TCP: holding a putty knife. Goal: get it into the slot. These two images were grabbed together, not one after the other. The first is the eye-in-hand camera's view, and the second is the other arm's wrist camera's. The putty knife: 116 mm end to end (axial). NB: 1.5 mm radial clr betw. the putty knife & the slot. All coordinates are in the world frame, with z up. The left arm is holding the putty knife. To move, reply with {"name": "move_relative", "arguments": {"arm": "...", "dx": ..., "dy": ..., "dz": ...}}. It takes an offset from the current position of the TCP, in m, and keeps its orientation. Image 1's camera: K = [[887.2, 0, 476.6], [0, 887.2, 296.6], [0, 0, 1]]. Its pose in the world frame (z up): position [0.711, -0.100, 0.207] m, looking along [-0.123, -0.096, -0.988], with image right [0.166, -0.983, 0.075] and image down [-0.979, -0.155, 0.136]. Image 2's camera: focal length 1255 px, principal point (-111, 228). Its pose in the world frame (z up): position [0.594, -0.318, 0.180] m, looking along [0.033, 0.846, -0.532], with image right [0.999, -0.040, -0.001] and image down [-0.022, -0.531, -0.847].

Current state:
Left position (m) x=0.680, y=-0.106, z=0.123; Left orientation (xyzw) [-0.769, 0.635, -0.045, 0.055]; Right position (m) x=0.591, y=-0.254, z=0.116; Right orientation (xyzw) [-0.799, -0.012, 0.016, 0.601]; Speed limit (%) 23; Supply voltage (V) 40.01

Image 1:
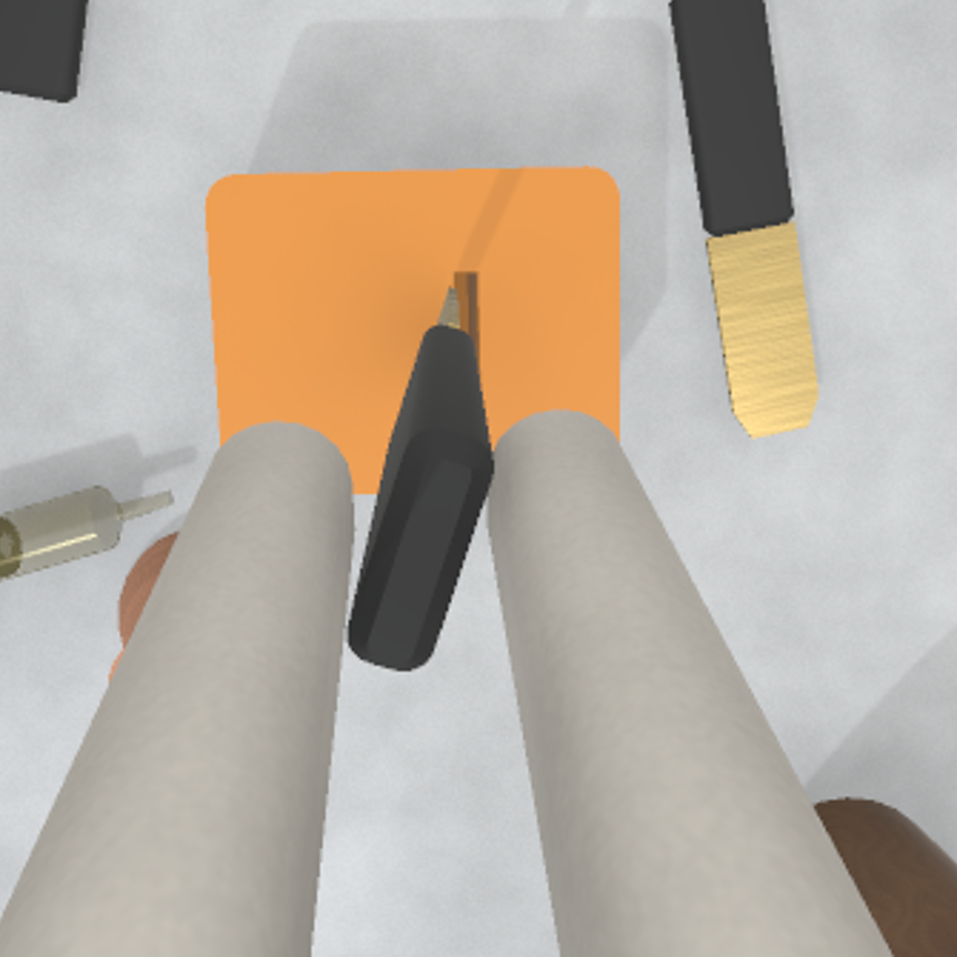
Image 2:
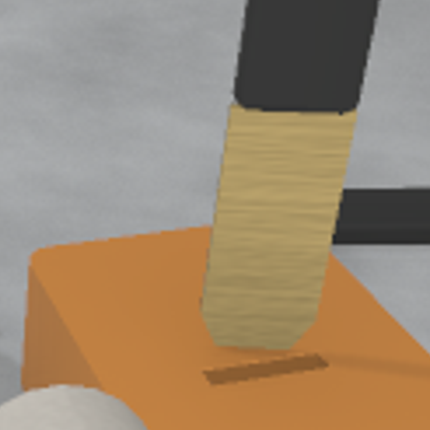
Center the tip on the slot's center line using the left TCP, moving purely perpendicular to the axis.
{"name": "move_relative", "arguments": {"arm": "left", "dx": 0.001, "dy": -0.007, "dz": 0.000}}

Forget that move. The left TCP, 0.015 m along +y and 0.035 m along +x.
{"name": "move_relative", "arguments": {"arm": "left", "dx": 0.035, "dy": 0.015, "dz": 0.000}}
